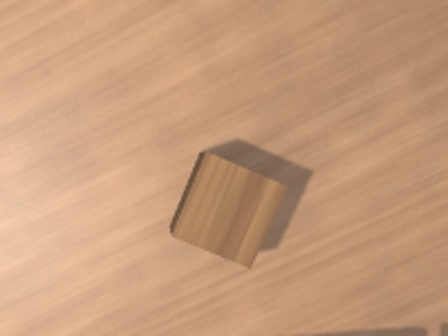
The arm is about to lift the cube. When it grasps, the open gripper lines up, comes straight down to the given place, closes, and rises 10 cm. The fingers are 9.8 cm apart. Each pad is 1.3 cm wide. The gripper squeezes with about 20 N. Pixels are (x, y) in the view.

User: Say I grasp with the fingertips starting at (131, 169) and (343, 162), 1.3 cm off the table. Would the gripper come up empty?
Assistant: Yes.
